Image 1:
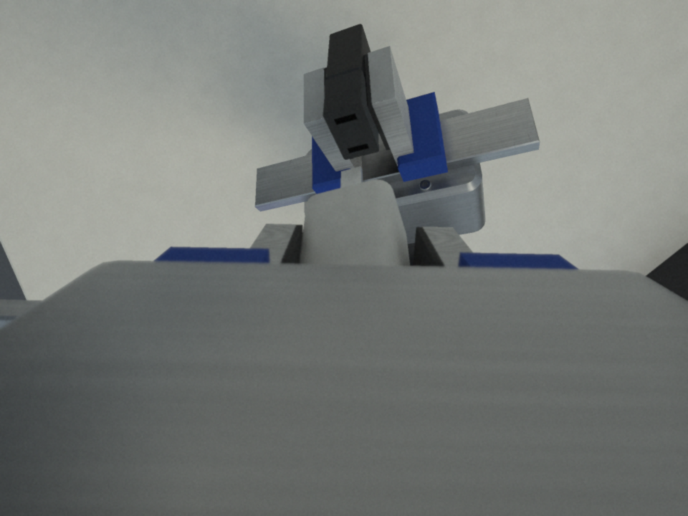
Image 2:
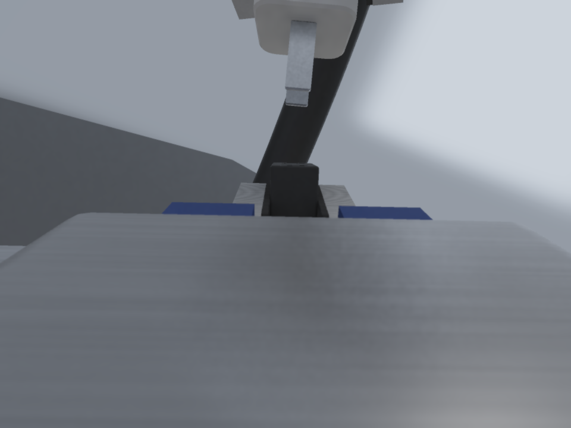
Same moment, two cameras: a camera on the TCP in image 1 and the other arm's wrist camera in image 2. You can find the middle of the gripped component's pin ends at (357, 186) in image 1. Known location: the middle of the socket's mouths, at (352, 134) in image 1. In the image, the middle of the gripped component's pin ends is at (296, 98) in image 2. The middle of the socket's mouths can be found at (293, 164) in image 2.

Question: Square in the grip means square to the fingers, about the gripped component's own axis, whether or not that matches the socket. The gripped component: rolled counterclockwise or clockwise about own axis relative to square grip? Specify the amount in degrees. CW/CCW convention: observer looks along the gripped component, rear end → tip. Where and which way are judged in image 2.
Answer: 19° counterclockwise
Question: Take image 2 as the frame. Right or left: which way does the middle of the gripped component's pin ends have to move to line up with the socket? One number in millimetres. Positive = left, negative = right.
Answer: 0
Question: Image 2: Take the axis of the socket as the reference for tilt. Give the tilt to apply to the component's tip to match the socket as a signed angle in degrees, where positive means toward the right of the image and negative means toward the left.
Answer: +4°
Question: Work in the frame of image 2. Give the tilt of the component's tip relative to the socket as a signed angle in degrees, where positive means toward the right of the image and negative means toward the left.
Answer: -4°
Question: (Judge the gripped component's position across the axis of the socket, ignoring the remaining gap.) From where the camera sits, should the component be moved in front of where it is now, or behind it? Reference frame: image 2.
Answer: behind
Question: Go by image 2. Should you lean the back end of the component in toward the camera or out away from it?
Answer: toward
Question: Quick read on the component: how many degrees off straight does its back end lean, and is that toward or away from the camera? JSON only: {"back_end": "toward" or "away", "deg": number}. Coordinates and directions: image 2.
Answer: {"back_end": "away", "deg": 10}
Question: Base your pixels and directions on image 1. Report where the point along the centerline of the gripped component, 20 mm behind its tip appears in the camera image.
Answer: (358, 229)
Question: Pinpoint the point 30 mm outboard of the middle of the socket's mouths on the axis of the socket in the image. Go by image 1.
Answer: (350, 205)
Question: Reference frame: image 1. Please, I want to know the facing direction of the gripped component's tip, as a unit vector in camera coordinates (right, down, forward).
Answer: [0.02, -0.74, 0.67]
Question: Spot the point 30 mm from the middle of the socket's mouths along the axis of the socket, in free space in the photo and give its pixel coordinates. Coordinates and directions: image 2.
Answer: (296, 54)
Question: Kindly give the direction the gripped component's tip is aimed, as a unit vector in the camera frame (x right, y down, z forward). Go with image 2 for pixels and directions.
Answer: [-0.09, 1.00, 0.03]
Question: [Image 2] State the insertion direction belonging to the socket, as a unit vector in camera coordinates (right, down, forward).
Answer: [-0.02, 0.98, 0.20]
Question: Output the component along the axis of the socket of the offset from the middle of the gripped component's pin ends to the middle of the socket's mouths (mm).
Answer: 18
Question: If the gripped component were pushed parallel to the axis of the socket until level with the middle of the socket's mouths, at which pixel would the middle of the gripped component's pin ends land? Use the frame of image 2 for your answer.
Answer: (294, 165)
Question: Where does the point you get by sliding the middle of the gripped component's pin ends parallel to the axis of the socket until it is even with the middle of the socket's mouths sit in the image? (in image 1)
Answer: (358, 147)
